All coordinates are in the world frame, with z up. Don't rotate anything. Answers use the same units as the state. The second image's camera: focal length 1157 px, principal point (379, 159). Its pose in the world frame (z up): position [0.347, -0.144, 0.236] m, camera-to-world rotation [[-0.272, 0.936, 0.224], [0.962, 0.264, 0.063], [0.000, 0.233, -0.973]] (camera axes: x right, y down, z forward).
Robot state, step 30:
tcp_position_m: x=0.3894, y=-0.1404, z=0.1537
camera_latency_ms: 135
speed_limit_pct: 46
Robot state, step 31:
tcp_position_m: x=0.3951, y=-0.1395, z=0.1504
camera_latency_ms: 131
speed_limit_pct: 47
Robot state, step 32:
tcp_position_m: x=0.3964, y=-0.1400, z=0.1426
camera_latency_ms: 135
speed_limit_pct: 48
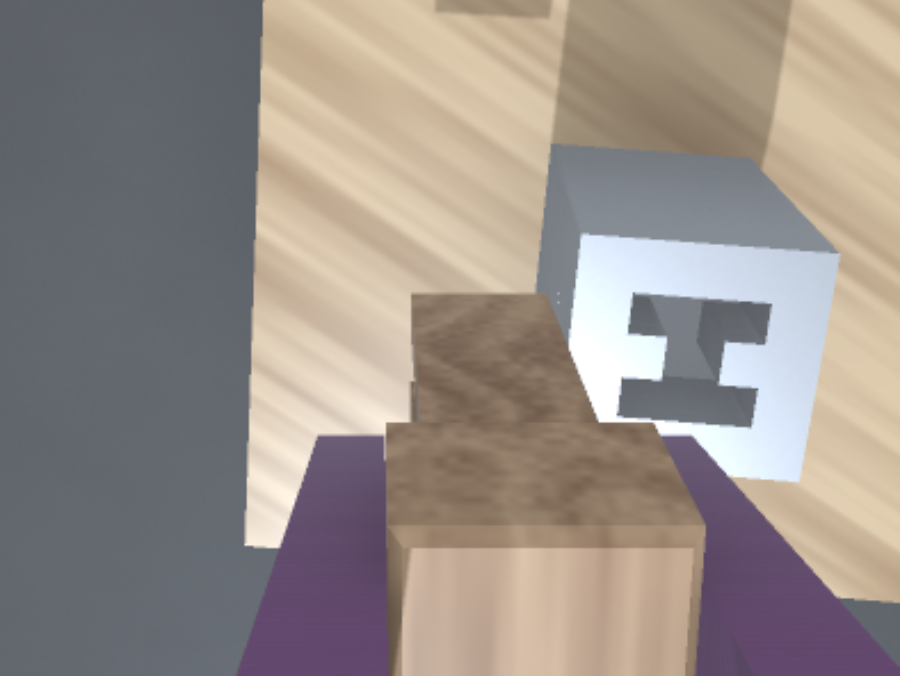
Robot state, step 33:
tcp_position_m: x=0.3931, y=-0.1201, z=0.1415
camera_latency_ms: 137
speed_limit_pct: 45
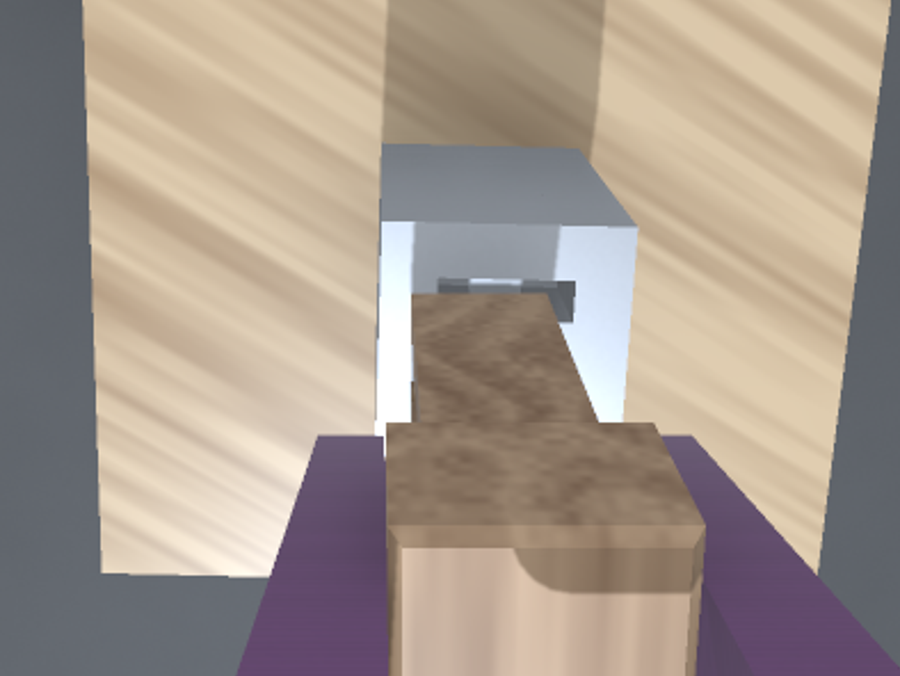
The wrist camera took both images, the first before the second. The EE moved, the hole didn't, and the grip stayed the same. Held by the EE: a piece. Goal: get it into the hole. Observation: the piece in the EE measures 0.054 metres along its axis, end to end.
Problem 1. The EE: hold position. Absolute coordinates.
x=0.3931, y=-0.1201, z=0.1415

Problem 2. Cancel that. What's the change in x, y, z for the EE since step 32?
x=-0.0033, y=0.0199, z=-0.0011

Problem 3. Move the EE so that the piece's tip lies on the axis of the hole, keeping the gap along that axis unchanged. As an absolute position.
x=0.3918, y=-0.1172, z=0.1415
